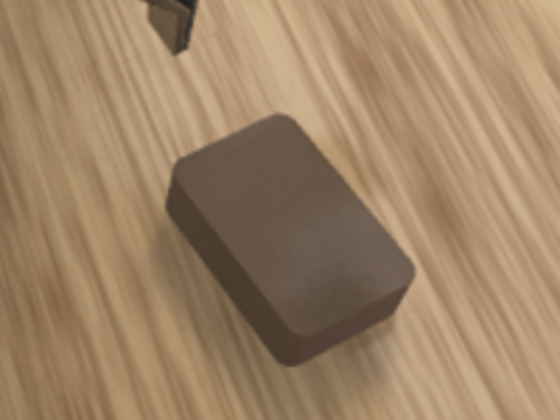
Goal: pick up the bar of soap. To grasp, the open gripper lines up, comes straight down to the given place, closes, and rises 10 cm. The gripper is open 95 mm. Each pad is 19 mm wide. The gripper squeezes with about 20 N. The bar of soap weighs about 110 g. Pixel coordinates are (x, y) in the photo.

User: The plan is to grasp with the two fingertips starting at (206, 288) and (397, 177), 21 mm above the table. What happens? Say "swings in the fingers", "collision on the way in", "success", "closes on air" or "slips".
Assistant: success
